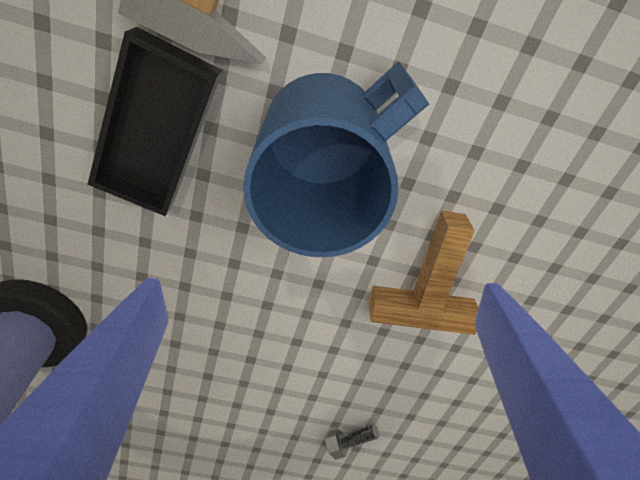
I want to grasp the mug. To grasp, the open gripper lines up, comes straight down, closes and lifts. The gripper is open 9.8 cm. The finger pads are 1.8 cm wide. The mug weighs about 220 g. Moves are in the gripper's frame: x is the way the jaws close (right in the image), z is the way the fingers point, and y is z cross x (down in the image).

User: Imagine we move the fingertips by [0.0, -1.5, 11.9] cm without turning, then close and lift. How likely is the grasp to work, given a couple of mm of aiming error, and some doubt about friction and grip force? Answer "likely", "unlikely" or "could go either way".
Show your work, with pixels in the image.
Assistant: Open fingertips: [228, 126] and [418, 128]
Their height above the table: 7.0 cm
Way in: clear.
The fingers overlap it by 2.1 cm from their tips.
Width at the pads: 7.1 cm
Once gripped, the pads press on it about 20° from head-on.
Weight: about 220 g
Center of mass: [328, 148], 2.6 cm horizontally from the middle of where it's gripped
The pads can hold that.
Answer: likely

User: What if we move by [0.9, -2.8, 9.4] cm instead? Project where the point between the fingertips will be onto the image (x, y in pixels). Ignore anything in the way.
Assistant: [342, 118]

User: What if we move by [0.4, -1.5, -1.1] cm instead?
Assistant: [337, 286]

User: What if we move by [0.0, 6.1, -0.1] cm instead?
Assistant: [320, 425]

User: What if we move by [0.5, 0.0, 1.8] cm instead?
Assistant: [337, 266]

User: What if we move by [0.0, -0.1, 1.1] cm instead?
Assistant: [322, 276]

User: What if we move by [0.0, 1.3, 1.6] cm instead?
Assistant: [321, 299]

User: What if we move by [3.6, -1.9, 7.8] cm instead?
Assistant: [406, 150]

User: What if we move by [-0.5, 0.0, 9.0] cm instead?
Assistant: [313, 178]
